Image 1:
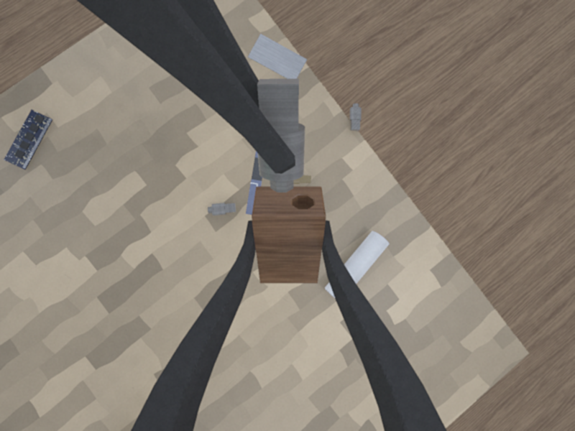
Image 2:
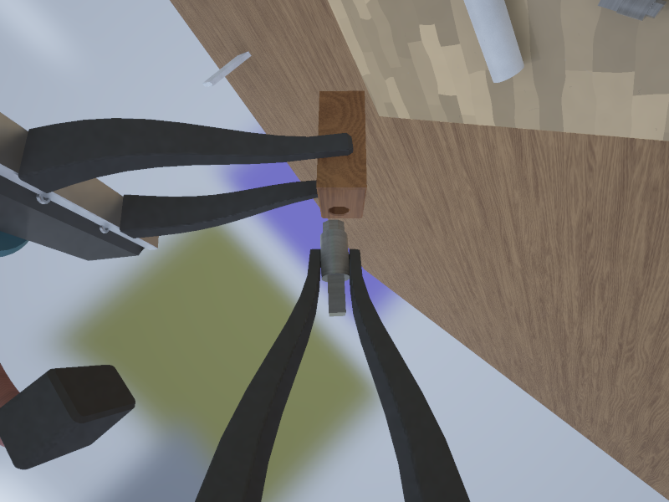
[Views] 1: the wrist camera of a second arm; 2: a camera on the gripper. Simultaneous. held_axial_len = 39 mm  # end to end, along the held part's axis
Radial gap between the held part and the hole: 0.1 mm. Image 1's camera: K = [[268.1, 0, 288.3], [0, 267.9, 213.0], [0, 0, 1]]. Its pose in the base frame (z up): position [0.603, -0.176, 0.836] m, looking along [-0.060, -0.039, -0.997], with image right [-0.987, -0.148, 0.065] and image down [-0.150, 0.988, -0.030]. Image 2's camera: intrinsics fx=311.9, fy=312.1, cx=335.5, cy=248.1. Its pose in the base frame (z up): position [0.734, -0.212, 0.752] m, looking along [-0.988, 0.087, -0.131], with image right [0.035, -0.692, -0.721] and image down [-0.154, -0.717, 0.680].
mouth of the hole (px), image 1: (302, 201)
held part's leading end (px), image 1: (282, 186)
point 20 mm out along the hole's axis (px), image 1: (304, 161)
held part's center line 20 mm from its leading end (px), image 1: (280, 139)
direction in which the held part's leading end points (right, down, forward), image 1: [0.01, 0.77, 0.63]
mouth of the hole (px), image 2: (338, 211)
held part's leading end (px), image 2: (333, 223)
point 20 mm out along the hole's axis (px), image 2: (338, 251)
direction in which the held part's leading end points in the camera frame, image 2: [-0.04, -0.95, 0.31]
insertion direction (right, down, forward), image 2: [0.01, -0.95, 0.30]
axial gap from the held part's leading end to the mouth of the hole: 10 mm
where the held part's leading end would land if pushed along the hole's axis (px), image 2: (333, 203)
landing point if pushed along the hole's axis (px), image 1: (282, 204)
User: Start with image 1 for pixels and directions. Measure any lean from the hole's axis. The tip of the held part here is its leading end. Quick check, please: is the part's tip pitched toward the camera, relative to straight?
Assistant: Yes
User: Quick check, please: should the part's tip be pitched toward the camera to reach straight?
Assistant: No
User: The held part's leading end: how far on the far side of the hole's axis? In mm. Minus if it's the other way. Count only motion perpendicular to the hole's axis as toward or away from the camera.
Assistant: -2
